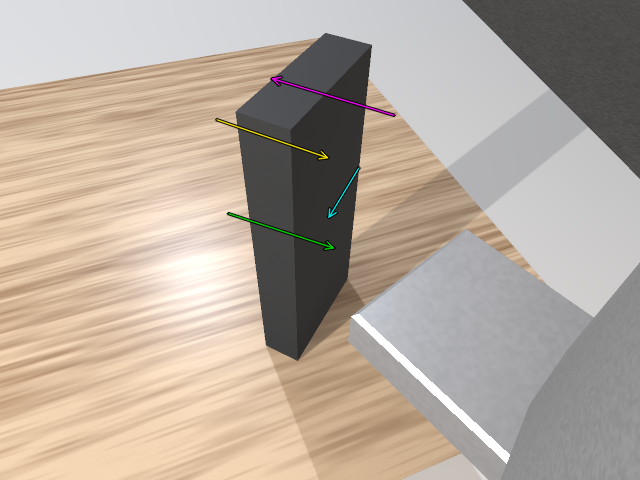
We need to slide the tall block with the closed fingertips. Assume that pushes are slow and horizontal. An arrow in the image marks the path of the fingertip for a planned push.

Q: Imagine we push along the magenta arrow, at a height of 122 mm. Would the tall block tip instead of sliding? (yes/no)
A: yes
